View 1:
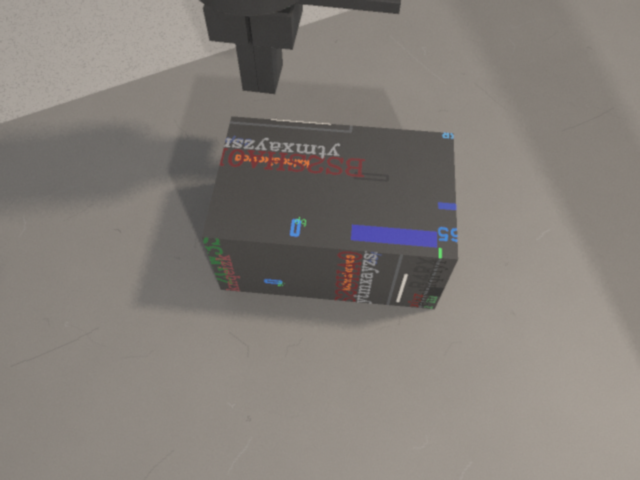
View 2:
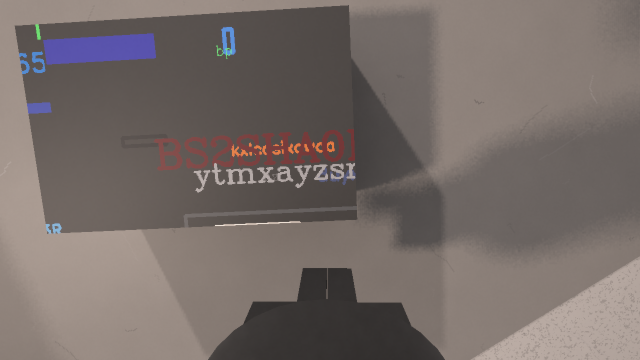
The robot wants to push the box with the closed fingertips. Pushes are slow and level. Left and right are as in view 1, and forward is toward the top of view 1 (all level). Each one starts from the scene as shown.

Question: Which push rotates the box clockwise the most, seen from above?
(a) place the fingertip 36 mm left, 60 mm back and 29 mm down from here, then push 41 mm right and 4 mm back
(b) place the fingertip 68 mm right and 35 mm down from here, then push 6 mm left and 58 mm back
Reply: (b)

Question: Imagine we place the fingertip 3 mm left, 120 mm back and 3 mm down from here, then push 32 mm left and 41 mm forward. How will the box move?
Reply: It slides, and turns clockwise by about 20° (seen from above).

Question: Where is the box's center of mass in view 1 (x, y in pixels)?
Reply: (333, 213)

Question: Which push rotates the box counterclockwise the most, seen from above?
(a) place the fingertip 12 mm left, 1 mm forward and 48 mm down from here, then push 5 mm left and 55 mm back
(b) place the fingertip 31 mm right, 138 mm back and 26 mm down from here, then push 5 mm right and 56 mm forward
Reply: (a)

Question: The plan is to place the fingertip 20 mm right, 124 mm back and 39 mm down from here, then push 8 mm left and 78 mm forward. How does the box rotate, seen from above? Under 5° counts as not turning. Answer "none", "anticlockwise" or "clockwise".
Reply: clockwise

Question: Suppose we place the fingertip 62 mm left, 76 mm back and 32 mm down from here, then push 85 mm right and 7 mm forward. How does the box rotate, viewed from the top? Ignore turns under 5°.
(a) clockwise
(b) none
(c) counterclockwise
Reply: b
